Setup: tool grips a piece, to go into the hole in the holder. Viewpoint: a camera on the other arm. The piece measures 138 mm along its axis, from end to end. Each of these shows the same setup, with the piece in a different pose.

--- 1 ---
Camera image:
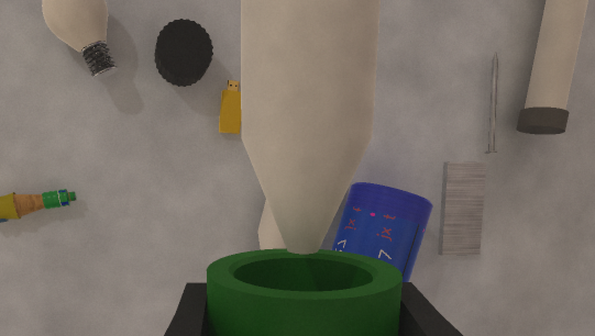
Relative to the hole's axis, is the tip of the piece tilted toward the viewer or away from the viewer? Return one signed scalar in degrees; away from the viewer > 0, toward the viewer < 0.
0

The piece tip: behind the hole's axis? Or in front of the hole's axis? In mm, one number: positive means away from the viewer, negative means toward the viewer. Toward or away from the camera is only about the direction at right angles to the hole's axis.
0
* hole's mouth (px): (302, 269)

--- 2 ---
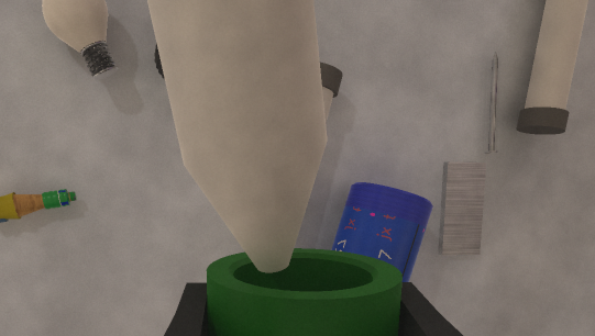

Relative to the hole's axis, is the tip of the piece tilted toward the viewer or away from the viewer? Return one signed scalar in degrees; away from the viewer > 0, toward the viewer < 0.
12

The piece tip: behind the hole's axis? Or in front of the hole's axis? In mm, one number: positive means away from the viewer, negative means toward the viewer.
-8
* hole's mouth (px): (302, 269)

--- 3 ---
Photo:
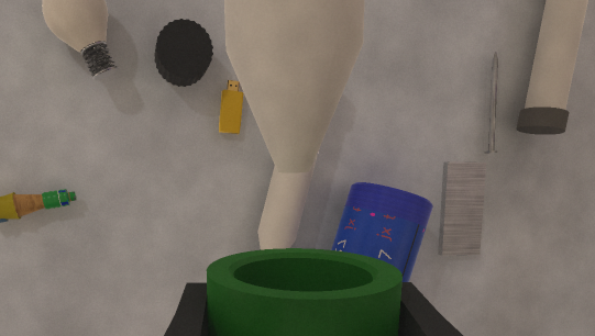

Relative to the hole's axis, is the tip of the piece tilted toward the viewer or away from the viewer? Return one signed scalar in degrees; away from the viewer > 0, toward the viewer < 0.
1

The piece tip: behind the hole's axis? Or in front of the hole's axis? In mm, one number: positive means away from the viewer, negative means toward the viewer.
-1
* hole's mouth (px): (302, 269)

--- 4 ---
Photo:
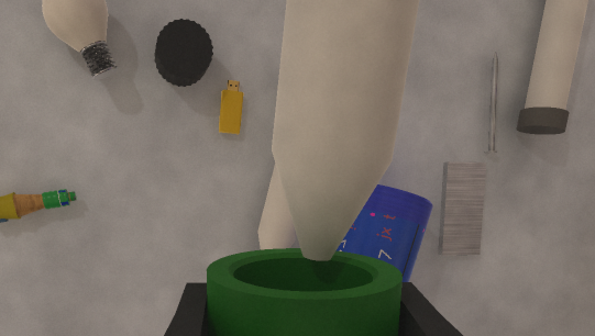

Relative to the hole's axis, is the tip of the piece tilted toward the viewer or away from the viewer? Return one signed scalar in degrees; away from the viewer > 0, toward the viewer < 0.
2

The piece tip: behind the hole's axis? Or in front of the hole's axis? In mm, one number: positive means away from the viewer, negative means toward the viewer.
10
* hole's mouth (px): (302, 269)

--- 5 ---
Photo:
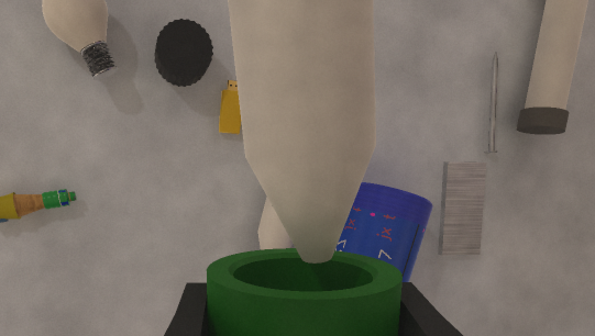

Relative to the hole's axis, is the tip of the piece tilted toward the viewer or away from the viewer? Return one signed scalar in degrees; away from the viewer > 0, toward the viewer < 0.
7

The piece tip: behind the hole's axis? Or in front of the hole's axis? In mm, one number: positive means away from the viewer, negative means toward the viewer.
2
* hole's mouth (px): (302, 269)
